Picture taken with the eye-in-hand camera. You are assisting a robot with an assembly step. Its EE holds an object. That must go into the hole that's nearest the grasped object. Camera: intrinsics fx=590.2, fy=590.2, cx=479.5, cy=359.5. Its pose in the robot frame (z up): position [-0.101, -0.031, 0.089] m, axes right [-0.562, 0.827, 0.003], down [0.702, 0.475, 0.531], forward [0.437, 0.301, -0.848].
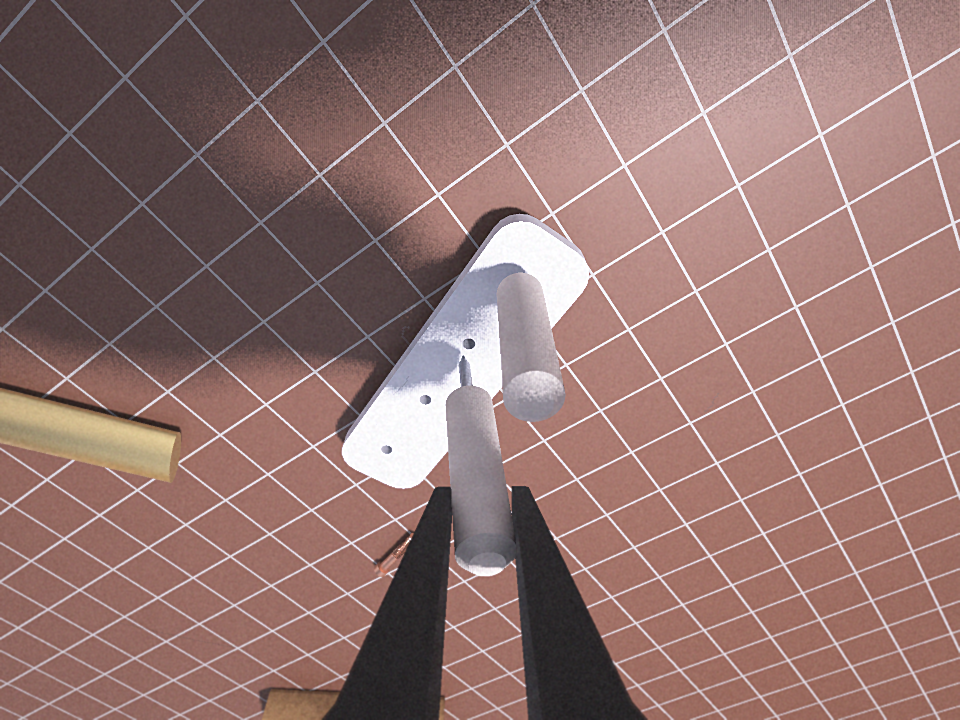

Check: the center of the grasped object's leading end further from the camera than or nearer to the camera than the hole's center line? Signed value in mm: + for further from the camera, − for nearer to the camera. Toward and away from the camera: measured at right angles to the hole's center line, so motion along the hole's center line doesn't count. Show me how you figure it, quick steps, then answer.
Tip at [463, 355], hole at [468, 343]
Gap along the axis ≈ 2.6 mm
Pushed straight in, it lands at [463, 350]
Its miss has a component of 6.3 px further from the camera
Scale that way ≈ 3.67 px/mm
Offset = 6.3 / 3.67 = 1.7 mm
Answer: 1.7
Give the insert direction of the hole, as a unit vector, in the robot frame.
[0.00, 0.00, -1.00]
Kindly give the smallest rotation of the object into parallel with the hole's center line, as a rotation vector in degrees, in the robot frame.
[5, 1, 0]
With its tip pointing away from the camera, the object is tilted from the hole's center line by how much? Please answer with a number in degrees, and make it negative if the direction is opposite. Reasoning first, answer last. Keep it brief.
If it were straight, the object would be seen about 32° from end-on
It's seen about 34° from end-on
Its rear end leans 34 - 32 = 2° further from the camera, so its tip points nearer to the camera
Answer: -2
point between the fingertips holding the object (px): [481, 496]
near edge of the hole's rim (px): [469, 338]
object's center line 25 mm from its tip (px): [471, 427]
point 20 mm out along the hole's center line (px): [467, 393]
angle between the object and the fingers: 18 deg
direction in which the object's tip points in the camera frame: [-0.09, -0.56, 0.82]
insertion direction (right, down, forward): [0.00, -0.53, 0.85]
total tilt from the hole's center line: 5 deg
